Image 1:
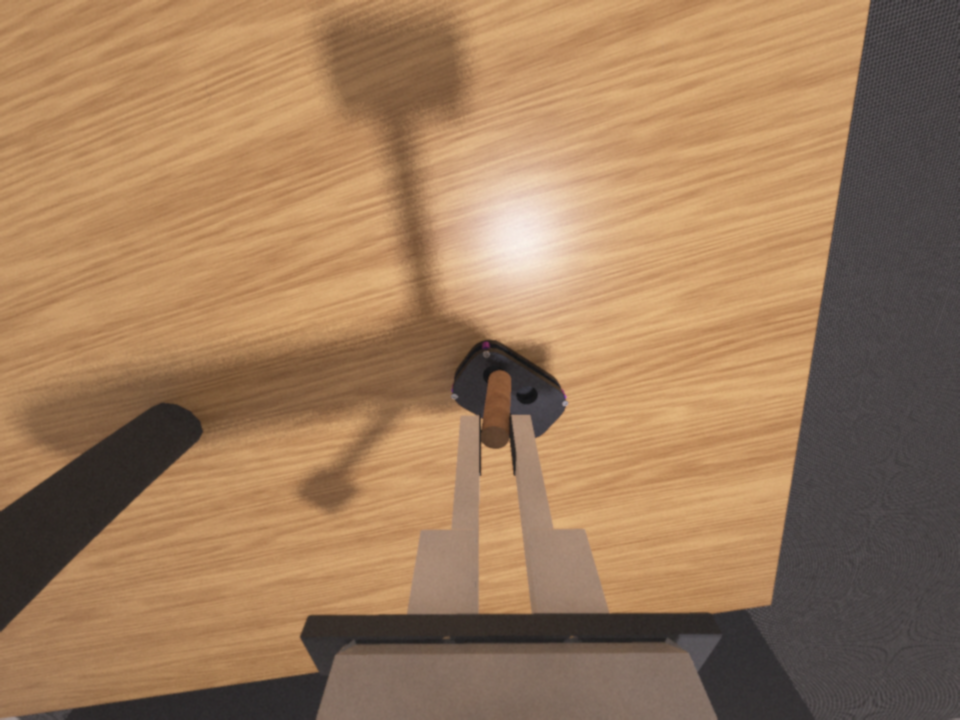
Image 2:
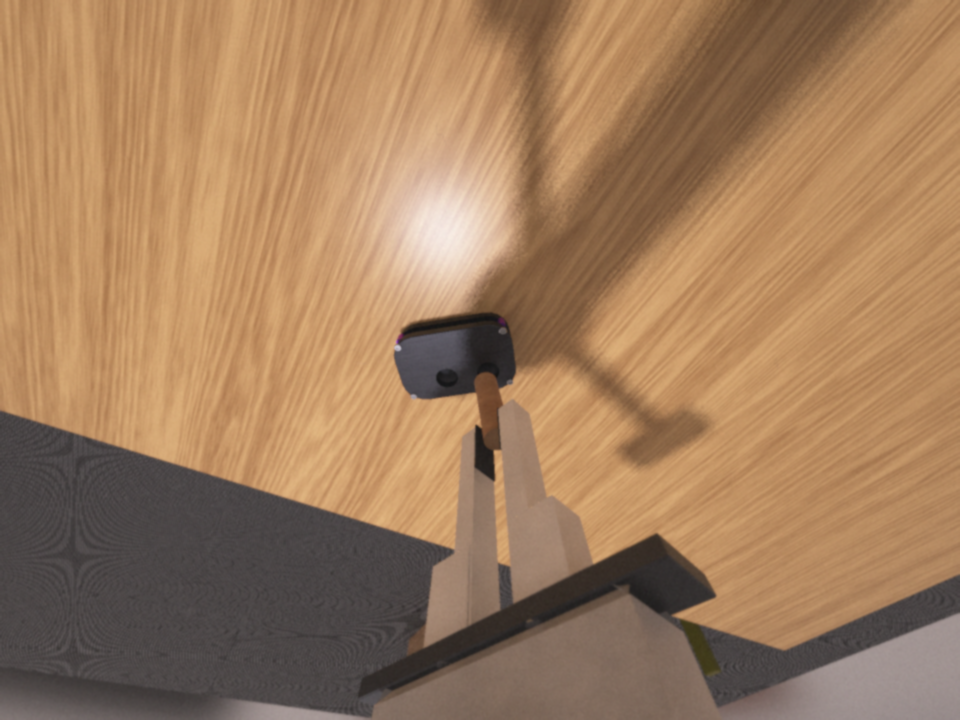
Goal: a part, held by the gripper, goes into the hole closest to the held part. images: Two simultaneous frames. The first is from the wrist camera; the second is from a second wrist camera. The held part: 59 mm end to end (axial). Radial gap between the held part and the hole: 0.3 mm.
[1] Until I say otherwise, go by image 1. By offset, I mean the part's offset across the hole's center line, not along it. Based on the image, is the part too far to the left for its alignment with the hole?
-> No
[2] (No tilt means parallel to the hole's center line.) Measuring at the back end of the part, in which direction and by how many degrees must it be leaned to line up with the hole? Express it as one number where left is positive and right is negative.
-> -5.6°
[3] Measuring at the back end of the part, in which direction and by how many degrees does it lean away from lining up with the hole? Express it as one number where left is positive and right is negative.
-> +5.6°
